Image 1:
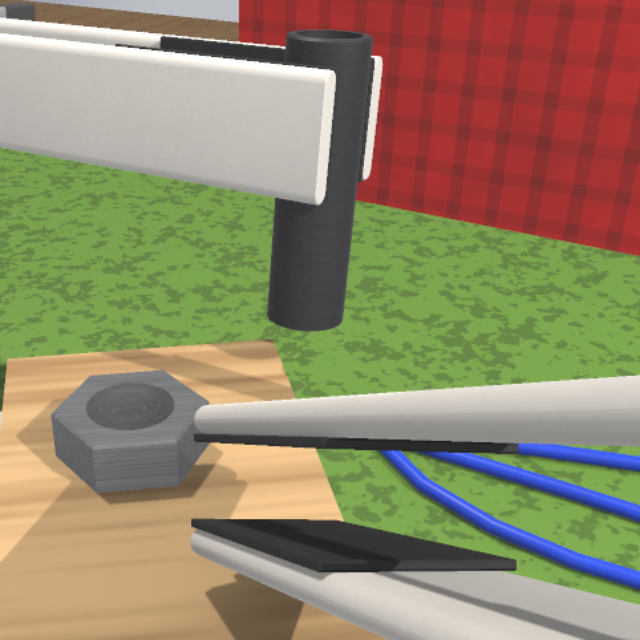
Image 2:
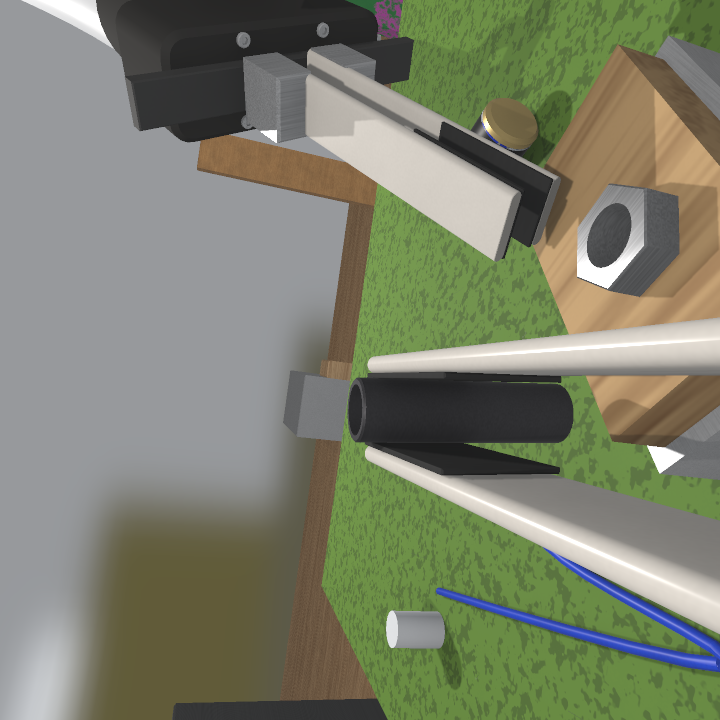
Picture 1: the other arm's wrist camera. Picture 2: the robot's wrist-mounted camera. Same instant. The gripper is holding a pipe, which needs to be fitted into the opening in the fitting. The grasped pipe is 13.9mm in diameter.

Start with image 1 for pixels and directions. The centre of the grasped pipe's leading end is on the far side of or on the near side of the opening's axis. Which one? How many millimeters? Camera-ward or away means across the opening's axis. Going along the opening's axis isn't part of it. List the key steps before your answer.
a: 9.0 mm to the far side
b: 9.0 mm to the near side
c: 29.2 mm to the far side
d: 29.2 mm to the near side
Image 1: tip at (304, 316), opening at (130, 405)
Image 2: tip at (555, 413), opening at (607, 235)
Let g be the gap along the axis, d the offset away from image 1's camera, and s the offset to the right in image 1
s ≈ 29.9 mm
In image 1 it looks 14.2 mm out along the axis: 0.85 g + 0.53 d - 0.06 s = 14.2
In image 2 it looks -1.6 mm out along the axis: 0.81 g - 0.45 d + 0.37 s = -1.6
Solving: g = 0.6 mm, d = 29.2 mm
Answer: c
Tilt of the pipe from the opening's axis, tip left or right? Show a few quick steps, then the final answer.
Tip at (304, 316)
30 mm back along its center line: (319, 152)
If it were straight, that would be at (311, 155)
The difference has a component of 8.9 px right
At about 5.97 px/mm, that's 8.9 / 5.97 = 1.5 mm
Its back end leans asin(1.5 / 30) = 3° that way, so its tip points left
Answer: left
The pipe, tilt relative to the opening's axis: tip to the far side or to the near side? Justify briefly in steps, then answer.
Tip at (304, 316)
30 mm back along its center line: (319, 152)
If it were straight, that would be at (311, 155)
The difference has a component of 4.6 px to the far side
At about 1.91 px/mm, that's 4.6 / 1.91 = 2.4 mm
Its back end leans asin(2.4 / 30) = 5° that way, so its tip points to the near side
Answer: near side
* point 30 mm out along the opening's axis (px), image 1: (118, 228)
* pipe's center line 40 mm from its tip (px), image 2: (394, 410)
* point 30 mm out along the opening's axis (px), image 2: (486, 207)
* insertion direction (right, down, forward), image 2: [0.95, 0.13, 0.27]
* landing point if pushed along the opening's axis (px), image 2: (558, 413)
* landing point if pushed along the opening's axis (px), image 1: (304, 320)
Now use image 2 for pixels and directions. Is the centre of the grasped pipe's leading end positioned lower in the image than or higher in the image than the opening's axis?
lower
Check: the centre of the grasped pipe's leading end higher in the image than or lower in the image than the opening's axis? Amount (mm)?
lower, 41.6 mm
